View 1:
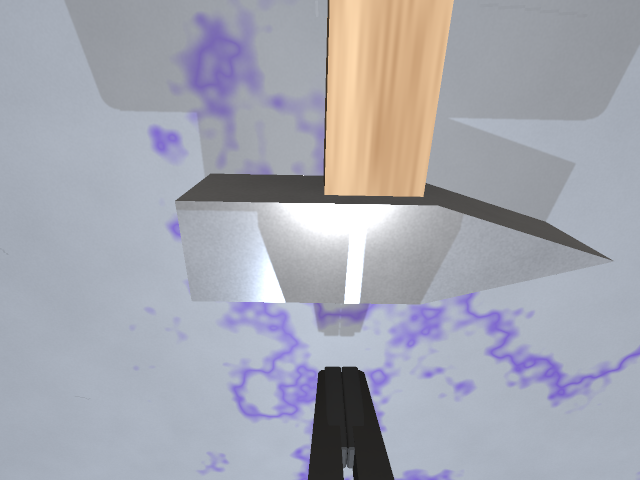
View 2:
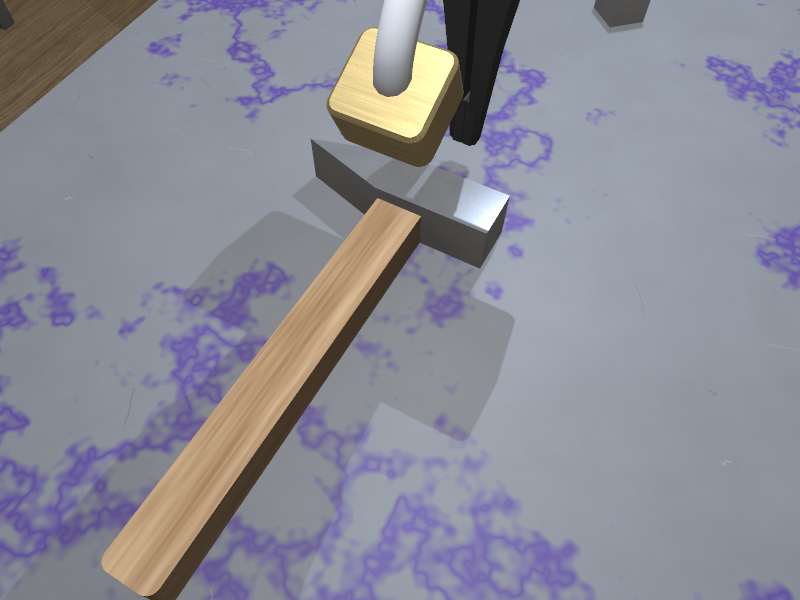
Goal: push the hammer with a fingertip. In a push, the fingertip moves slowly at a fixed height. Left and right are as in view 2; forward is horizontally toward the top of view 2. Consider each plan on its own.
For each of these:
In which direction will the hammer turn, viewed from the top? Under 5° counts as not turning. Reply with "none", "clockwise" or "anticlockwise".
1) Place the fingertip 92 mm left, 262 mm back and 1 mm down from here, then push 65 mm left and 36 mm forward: clockwise
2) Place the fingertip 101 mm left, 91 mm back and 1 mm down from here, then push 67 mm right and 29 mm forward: anticlockwise
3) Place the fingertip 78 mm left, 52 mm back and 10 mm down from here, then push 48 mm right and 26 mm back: anticlockwise
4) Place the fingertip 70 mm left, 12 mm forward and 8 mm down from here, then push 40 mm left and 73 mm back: anticlockwise
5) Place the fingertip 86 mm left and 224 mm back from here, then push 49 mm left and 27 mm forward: clockwise
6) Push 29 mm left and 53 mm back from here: none
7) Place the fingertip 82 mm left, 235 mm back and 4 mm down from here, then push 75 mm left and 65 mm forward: clockwise
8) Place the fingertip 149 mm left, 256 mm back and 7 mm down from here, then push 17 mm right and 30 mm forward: none
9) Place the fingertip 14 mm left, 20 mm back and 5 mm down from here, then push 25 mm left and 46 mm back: none
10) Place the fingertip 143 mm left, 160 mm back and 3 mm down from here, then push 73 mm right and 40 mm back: anticlockwise
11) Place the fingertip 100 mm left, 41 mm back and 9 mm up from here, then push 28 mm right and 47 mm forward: clockwise
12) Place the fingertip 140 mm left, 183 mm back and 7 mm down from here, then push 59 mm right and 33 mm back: anticlockwise
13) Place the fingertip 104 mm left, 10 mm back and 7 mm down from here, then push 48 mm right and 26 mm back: clockwise
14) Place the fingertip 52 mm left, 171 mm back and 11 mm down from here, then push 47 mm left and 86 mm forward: clockwise
